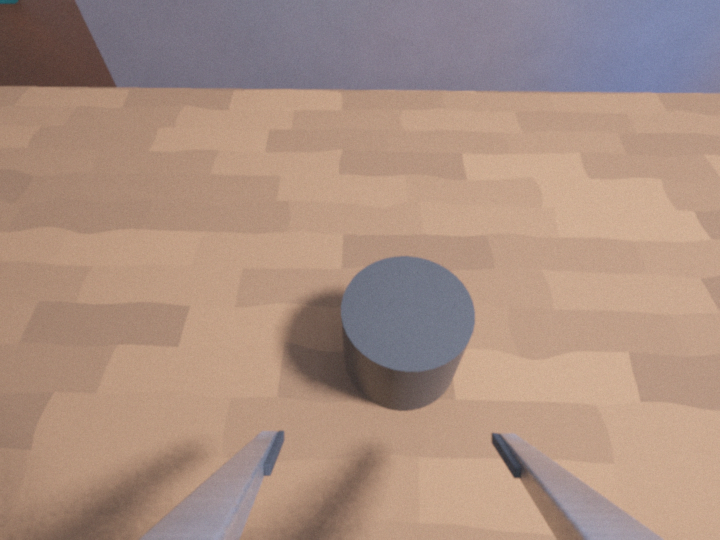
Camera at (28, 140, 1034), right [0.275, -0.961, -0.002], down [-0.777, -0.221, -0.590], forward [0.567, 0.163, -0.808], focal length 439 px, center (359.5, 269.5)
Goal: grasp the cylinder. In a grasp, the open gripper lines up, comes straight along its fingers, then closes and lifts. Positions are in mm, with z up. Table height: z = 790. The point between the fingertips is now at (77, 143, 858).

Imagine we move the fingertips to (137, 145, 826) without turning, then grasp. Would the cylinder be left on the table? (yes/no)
no

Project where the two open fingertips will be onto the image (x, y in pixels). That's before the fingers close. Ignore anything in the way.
(332, 339) and (485, 340)

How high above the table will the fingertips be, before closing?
36 mm
